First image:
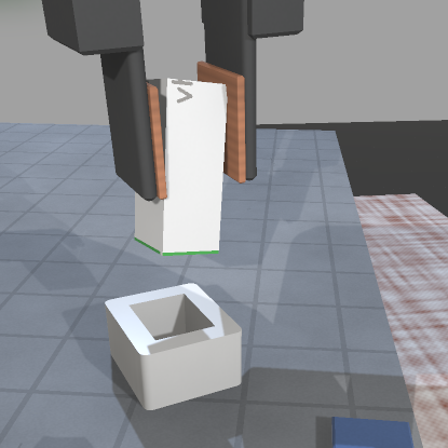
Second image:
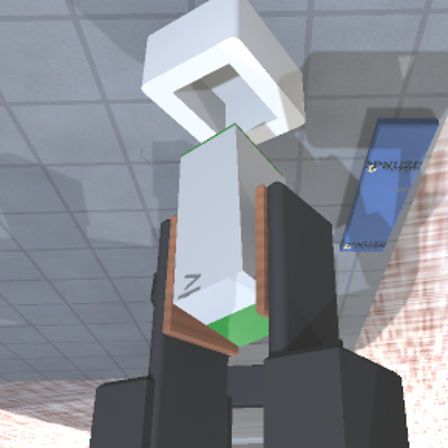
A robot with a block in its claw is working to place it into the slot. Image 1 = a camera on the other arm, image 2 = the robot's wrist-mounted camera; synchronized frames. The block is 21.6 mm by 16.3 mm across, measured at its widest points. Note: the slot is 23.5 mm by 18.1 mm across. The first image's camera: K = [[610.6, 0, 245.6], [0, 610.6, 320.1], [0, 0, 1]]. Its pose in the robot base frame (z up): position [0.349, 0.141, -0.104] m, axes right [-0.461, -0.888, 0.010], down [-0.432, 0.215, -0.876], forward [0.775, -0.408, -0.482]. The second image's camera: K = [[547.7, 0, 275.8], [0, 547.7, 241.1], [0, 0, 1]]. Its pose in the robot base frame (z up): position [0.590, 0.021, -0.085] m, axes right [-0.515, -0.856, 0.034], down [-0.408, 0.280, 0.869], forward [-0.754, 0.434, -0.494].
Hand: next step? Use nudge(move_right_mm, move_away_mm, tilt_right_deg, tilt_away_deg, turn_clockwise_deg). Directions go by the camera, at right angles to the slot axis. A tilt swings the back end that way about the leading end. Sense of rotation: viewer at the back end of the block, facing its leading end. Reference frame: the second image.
nudge(-2.1, 1.2, -2, 11, 1)
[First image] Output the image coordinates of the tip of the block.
[175, 246]
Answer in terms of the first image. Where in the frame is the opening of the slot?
[170, 315]
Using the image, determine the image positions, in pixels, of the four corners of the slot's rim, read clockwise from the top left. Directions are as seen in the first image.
[128, 305], [184, 293], [215, 326], [155, 340]
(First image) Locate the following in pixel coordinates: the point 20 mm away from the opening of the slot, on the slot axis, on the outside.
[167, 252]
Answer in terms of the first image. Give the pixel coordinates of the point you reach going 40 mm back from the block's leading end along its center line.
[180, 94]
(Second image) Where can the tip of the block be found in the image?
[234, 167]
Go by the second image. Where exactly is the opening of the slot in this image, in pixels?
[227, 105]
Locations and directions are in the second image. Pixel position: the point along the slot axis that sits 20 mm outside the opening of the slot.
[226, 165]
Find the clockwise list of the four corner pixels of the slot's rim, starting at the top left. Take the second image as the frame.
[172, 92], [229, 63], [278, 118], [225, 141]
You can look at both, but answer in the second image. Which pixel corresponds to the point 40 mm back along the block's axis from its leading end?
[240, 299]
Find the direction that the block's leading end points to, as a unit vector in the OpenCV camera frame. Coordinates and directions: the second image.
[-0.08, -0.76, 0.65]
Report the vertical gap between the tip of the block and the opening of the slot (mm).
21.5 mm
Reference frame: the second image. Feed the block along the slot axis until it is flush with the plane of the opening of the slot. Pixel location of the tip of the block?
[234, 102]
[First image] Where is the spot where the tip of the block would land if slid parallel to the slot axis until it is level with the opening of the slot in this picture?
[178, 313]
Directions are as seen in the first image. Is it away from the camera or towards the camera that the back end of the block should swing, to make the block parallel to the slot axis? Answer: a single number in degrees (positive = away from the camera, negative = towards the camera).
-10
